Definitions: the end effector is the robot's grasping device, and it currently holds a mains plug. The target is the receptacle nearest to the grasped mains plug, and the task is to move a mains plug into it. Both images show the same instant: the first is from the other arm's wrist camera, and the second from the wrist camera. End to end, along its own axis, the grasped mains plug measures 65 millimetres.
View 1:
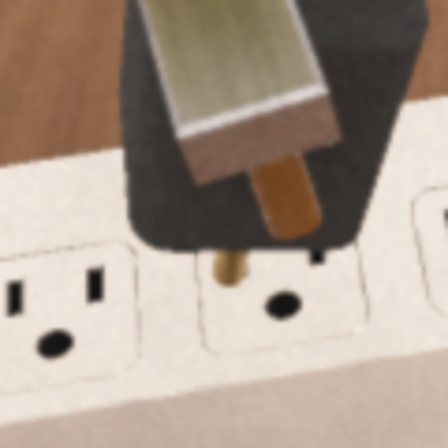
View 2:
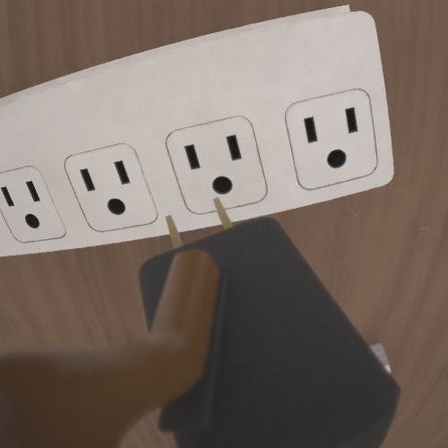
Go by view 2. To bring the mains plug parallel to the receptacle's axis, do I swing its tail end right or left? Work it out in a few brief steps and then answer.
Tip at (200, 229)
50 mm back along its center line: (275, 398)
If it were straight, that would be at (177, 395)
The difference has a component of 101.5 px right
At about 6.27 px/mm, that's 101.5 / 6.27 = 16.2 mm
Its tail end leans asin(16.2 / 50) = 19° that way, so its tip points left
So: Left
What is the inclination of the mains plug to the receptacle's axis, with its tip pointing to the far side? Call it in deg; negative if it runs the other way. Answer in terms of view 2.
-3
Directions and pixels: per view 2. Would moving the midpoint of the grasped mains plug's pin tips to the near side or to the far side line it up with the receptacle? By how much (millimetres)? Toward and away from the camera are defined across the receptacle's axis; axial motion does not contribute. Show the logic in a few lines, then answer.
View 2: tip at (200, 229), receptacle at (217, 168)
View 1: tip at (223, 241), receptacle at (279, 277)
Let g be the gap along the axis, d the offset away from view 2's camera, and s the offset to the right in view 2
s ≈ -2.2 mm
In view 2 it looks 16.7 mm out along the axis: 0.39 g + 0.92 d + 0.02 s = 16.7
In view 1 it looks 7.0 mm out along the axis: 0.67 g - 0.66 d - 0.35 s = 7.0
Solving: g = 19.2 mm, d = 10.1 mm
So: Near side, 10.1 mm
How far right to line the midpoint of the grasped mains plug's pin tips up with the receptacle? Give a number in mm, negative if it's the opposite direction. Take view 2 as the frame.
2.2
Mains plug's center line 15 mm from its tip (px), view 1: (235, 182)
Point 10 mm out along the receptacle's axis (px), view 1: (269, 235)
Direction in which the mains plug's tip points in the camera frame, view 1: [-0.27, 0.50, 0.82]
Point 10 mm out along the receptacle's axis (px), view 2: (215, 182)
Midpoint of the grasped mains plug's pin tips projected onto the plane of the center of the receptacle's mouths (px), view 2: (206, 196)
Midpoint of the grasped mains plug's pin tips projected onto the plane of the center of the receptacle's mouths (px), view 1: (247, 323)
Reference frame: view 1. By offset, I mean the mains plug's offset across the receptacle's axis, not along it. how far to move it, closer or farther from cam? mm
farther, 7.7 mm
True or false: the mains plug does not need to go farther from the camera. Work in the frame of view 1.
False
